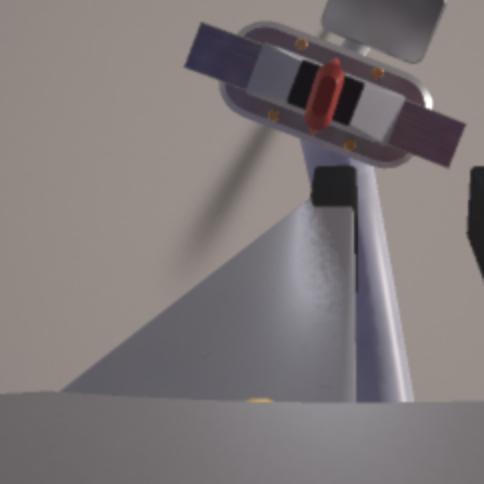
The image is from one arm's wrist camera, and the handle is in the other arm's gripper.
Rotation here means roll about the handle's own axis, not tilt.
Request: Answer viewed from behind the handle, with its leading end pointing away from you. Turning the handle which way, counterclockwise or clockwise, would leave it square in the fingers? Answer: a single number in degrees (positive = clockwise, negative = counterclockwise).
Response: -4
